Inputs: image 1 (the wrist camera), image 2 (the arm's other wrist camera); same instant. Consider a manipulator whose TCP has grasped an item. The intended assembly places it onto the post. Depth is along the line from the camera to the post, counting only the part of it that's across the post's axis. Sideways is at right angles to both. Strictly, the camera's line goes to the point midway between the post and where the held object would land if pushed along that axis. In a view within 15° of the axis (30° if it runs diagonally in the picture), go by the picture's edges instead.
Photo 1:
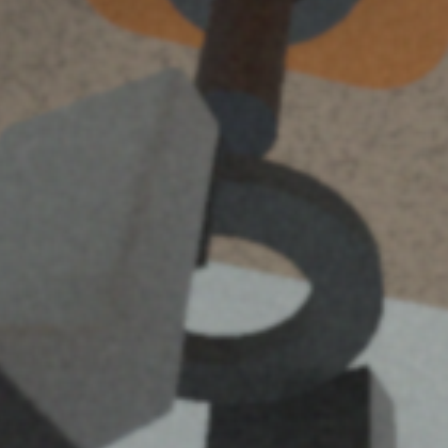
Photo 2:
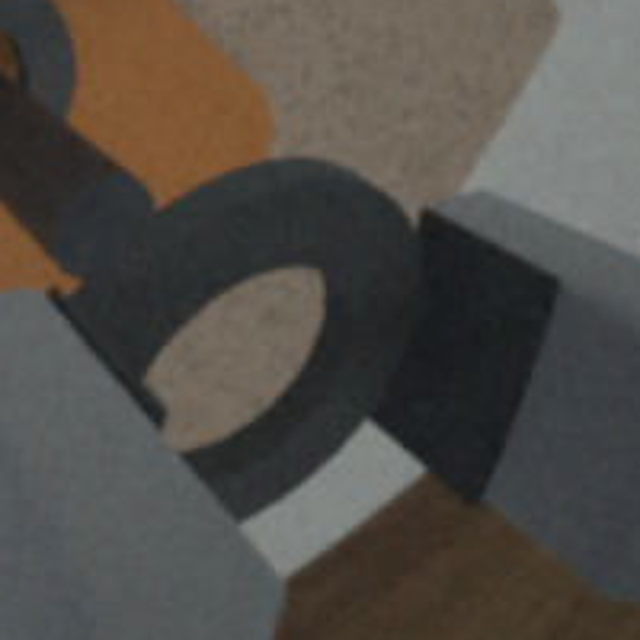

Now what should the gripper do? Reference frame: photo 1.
Swing the item's rear end 3 deg to the left, pivoting on its leading end. Then guide it straight on.
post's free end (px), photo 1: (231, 128)
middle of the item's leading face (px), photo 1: (218, 274)
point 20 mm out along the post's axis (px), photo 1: (212, 254)
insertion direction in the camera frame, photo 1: [-0.06, -0.62, 0.78]
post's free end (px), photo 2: (104, 228)
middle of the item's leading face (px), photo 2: (220, 352)
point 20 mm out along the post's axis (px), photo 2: (217, 332)
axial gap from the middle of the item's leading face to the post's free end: 22 mm
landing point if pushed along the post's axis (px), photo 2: (95, 234)
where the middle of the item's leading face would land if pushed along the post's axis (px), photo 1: (238, 132)
